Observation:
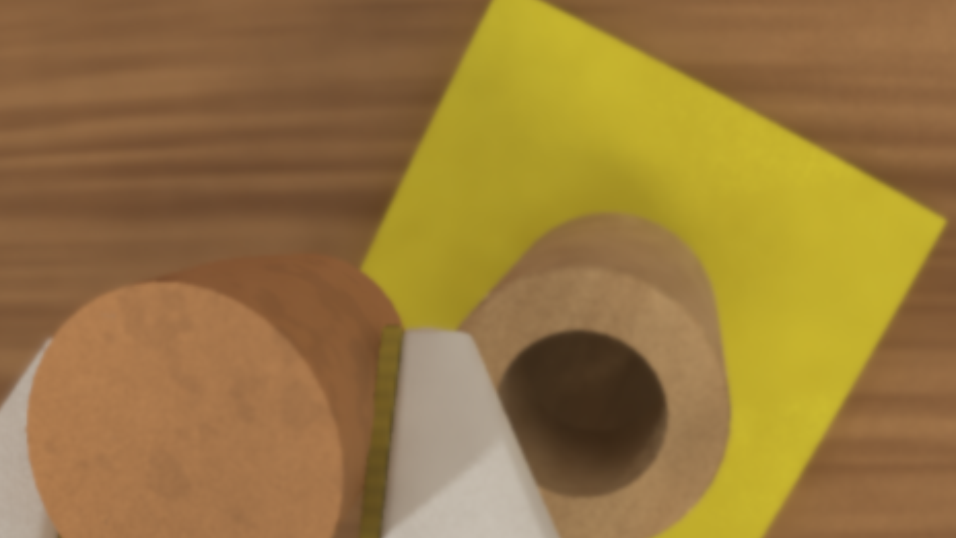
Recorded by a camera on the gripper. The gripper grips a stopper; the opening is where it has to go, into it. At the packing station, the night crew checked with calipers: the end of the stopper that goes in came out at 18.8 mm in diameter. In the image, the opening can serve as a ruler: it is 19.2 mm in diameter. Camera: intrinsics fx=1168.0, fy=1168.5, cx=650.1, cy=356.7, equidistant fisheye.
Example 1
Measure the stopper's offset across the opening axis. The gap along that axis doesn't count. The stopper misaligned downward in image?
No
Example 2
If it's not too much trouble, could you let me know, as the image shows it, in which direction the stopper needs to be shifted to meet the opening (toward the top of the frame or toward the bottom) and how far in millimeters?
Toward the bottom of the frame, 16 mm
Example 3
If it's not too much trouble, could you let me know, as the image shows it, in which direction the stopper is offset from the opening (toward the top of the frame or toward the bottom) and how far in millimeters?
Toward the top of the frame, 16 mm
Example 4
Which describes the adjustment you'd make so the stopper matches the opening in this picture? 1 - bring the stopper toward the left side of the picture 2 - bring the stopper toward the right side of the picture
2
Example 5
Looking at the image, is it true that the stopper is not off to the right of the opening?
Yes
